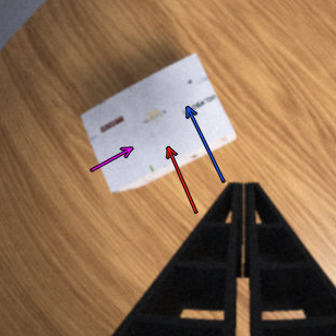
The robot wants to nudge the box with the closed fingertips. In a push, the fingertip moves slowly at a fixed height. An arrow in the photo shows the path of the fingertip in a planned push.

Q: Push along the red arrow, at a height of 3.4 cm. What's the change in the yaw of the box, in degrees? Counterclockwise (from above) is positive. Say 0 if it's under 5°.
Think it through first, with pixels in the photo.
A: The push goes from (196, 212) to (168, 147).
In the photo, it goes mostly up.
The center of mass is at (162, 127).
The push's line passes through the center of mass.
Pushing up, through the center of mass, slides it with almost no turn.
Answer: 0
